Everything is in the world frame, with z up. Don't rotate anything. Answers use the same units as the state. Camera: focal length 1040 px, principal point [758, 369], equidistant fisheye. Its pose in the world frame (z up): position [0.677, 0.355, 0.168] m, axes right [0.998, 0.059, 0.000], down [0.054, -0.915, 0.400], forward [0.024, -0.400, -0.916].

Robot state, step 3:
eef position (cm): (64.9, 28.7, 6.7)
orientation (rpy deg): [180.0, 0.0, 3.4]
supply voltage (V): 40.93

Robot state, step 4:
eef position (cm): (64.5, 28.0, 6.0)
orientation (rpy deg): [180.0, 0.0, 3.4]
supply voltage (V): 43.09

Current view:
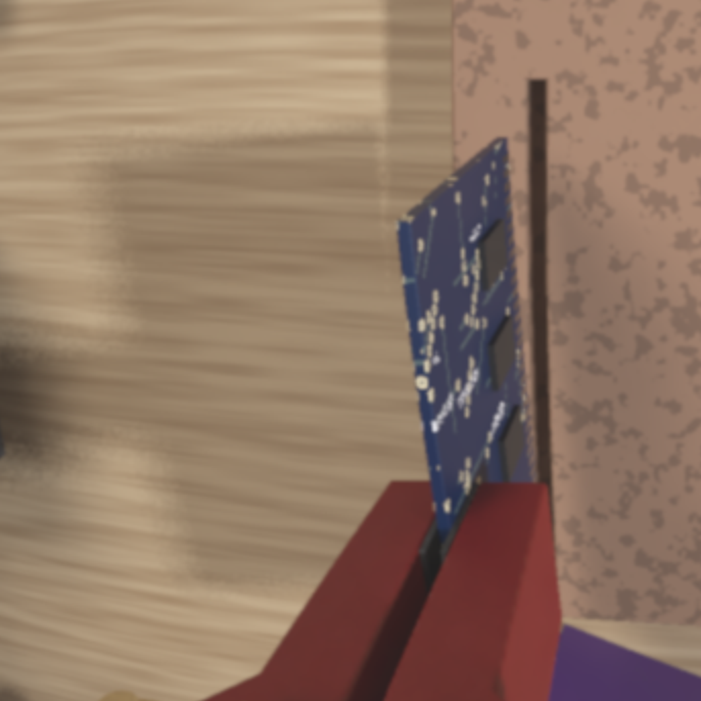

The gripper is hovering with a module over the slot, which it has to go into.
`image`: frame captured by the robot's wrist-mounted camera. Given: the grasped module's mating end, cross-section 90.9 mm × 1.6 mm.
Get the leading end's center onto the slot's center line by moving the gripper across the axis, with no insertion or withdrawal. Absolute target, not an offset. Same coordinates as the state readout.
(64.5, 28.6, 6.0)

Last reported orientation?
[180.0, 0.0, 3.4]

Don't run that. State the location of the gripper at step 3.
(64.9, 28.7, 6.7)
